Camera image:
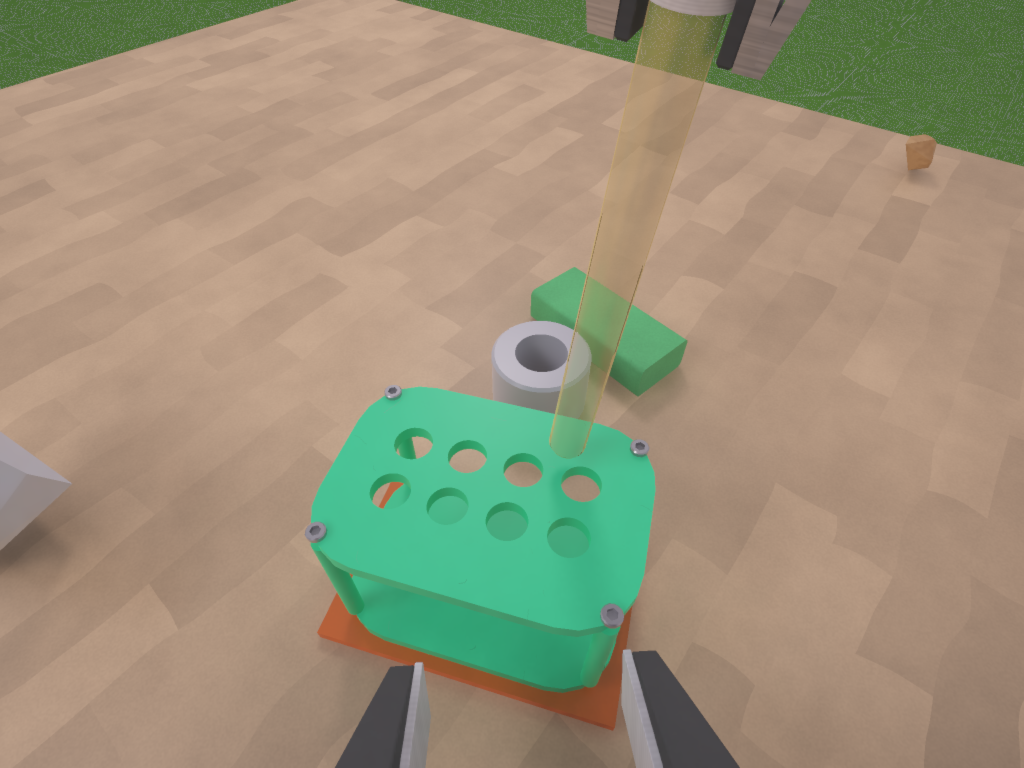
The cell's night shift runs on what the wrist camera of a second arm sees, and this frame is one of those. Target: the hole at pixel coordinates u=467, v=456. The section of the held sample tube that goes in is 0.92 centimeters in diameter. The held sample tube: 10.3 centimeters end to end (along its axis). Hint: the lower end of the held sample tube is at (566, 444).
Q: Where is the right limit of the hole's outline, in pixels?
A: (487, 456)
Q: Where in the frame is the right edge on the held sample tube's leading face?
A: (583, 445)
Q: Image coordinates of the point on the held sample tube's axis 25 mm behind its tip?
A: (583, 382)
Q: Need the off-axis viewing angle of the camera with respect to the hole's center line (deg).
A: 35
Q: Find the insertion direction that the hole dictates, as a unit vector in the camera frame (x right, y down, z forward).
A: [0.00, 0.66, 0.75]
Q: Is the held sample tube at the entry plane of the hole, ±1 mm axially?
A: No
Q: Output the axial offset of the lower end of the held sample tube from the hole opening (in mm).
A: 7
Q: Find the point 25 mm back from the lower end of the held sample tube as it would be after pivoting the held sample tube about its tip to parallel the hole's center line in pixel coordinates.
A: (575, 377)
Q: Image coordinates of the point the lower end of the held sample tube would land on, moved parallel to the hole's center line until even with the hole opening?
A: (564, 459)
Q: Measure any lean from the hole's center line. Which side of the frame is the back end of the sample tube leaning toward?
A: Right
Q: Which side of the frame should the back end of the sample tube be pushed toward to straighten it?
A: Left
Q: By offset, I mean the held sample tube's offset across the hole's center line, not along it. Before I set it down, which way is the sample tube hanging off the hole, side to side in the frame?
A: Right
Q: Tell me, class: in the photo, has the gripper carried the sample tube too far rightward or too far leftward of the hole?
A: It has carried it too far rightward.
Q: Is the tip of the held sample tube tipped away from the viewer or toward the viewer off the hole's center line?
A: Away
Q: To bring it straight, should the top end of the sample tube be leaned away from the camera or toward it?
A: Lean it 4 degrees away from the camera.
